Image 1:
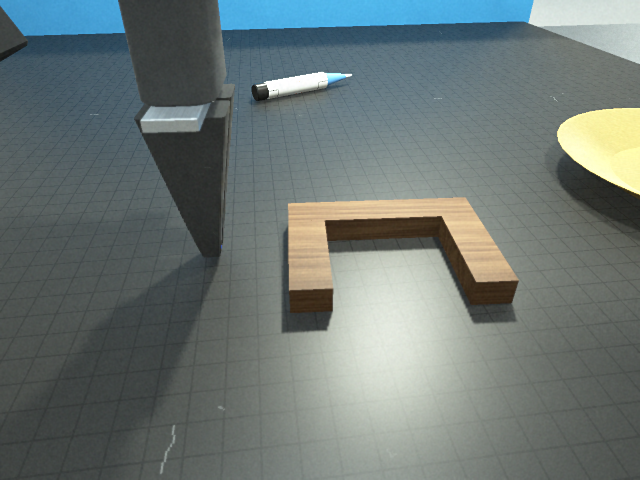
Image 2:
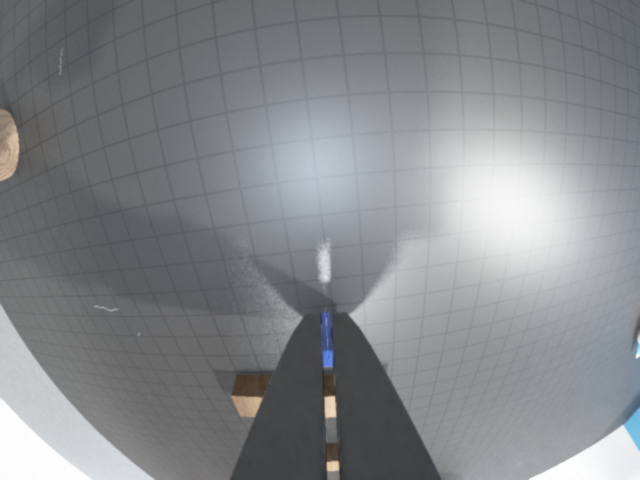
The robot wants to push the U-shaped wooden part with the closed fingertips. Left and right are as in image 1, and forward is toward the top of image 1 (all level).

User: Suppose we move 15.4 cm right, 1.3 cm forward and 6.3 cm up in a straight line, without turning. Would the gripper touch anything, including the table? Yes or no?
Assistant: No
